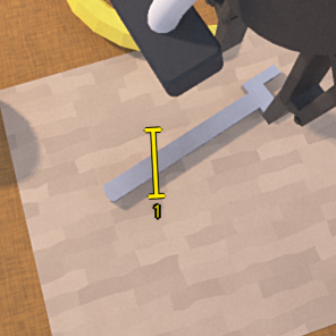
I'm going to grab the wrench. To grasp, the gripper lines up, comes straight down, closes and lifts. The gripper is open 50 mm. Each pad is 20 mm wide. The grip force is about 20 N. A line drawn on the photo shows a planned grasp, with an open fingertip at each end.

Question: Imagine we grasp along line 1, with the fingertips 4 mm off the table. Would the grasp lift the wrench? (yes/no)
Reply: yes
